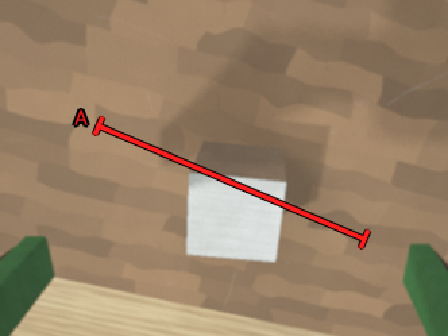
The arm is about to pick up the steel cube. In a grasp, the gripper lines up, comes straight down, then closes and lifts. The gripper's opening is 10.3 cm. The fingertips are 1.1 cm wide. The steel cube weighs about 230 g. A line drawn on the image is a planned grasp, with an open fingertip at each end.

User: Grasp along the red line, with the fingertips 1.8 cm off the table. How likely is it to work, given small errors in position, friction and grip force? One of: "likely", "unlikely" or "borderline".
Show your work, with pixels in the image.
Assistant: Open fingertips: (98, 126) and (364, 239)
Way in: clear.
The fingers overlap it by 1.3 cm from their tips.
Width at the pads: 3.5 cm
Once gripped, the pads press on it about 10° from head-on.
Weight: about 230 g
Center of mass: (237, 198), 0.7 cm horizontally from the middle of where it's gripped
The pads can hold that.
Answer: likely
